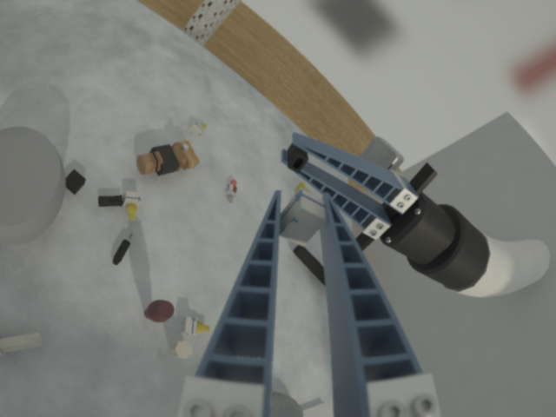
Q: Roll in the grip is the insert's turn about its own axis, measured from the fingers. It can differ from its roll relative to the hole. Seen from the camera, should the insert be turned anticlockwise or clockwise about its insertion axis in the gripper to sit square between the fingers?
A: Anticlockwise

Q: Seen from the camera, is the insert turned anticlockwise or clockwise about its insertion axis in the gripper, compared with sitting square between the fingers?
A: Clockwise

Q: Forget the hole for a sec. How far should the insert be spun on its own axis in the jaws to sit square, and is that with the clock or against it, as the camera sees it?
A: 28.7 degrees against the clock
